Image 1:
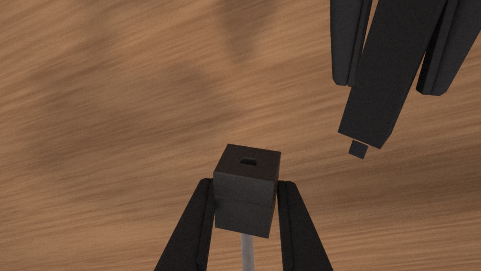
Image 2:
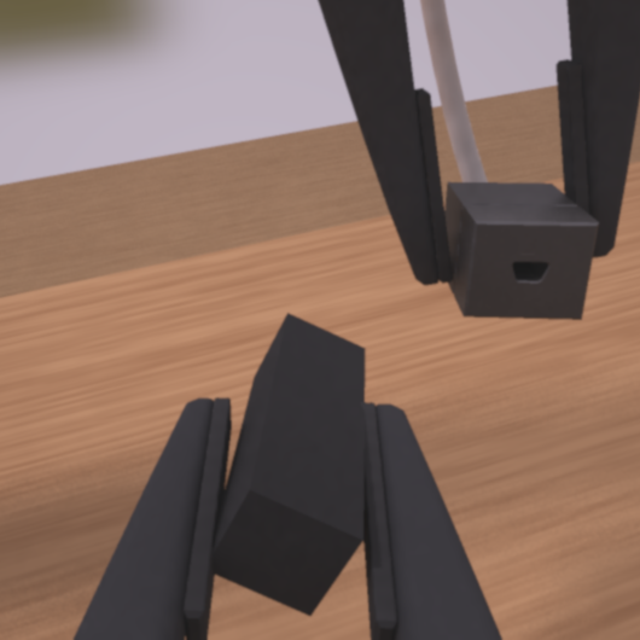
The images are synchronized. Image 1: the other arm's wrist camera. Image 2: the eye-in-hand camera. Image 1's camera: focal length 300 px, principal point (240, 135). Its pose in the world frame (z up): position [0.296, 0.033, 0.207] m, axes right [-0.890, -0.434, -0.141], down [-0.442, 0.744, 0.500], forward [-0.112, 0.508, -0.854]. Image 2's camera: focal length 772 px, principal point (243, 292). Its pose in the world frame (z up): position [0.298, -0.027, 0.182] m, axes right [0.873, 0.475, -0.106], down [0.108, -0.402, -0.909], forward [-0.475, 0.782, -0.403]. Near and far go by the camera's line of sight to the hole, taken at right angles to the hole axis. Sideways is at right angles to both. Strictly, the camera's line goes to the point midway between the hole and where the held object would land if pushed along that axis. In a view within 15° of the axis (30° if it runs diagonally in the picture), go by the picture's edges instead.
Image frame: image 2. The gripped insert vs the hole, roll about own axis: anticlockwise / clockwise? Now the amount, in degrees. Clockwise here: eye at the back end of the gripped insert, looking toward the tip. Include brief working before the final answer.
Across its tip, its midline runs from (298, 331) to (325, 343)
Matched to the hole, that would run from (296, 336) to (327, 338)
So it's rolled about 24° clockwise
=> Clockwise, 24 degrees

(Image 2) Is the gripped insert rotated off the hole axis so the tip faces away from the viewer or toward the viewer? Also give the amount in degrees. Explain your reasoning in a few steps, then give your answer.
Tip at (312, 337)
30 mm back along its center line: (295, 455)
If it were straight, that would be at (314, 446)
The difference has a component of 3.9 px away from the viewer
At about 7.31 px/mm, that's 3.9 / 7.31 = 0.5 mm
Its back end leans asin(0.5 / 30) = 1° that way, so its tip points toward the viewer
=> Toward, 1 degree

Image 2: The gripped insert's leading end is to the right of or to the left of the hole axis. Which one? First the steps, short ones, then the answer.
Tip at (312, 337), hole at (529, 272)
Gap along the axis ≈ 0.3 mm
Pushed straight in, it lands at (312, 336)
Its miss has a component of 226.8 px to the left
Scale that way ≈ 6.76 px/mm
Offset = 226.8 / 6.76 = 33.6 mm
=> Left

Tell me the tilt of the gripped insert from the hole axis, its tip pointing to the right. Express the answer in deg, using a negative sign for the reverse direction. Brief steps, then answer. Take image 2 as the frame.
Tip at (312, 337)
30 mm back along its center line: (295, 455)
If it were straight, that would be at (314, 446)
The difference has a component of 21.6 px to the left
At about 8.21 px/mm, that's 21.6 / 8.21 = 2.6 mm
Its back end leans asin(2.6 / 30) = 5° that way, so its tip points to the right
=> 5

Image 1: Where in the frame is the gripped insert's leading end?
(356, 154)

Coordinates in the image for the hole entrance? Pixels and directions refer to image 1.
(248, 160)

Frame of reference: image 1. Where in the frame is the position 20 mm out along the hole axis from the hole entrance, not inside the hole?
(251, 100)

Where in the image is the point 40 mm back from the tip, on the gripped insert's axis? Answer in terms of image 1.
(406, 17)

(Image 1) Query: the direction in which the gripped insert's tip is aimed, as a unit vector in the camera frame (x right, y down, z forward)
[-0.10, 0.85, 0.51]

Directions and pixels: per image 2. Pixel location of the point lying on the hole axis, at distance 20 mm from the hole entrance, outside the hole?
(573, 329)

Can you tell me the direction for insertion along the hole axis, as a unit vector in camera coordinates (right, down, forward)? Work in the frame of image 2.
[0.07, -0.38, 0.92]

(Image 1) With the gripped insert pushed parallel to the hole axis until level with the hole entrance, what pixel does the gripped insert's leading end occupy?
(356, 155)
